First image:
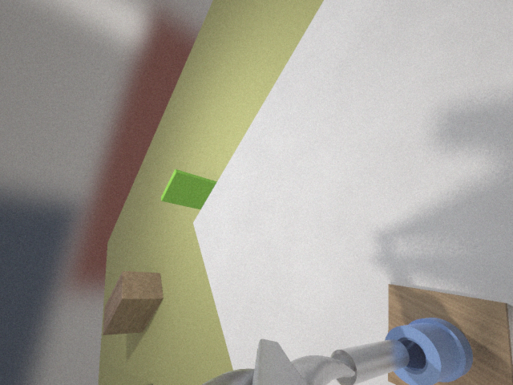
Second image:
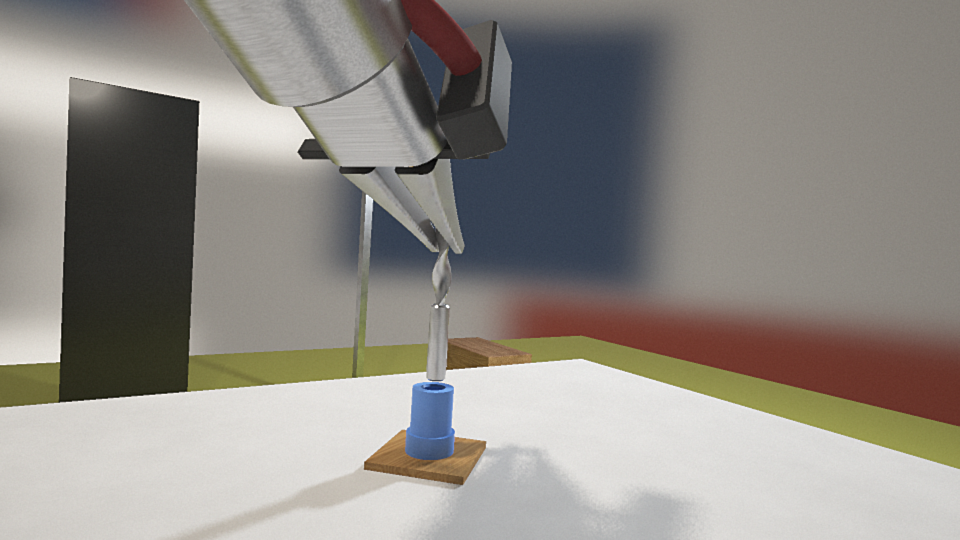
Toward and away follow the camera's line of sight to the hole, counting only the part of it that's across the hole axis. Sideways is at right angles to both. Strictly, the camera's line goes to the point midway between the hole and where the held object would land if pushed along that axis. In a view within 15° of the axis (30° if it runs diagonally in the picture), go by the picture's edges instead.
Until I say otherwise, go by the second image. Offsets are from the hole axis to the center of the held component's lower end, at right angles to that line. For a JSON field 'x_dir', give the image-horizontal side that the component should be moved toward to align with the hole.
left

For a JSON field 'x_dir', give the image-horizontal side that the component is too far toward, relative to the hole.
right

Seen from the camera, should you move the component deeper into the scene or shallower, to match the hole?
Shallower
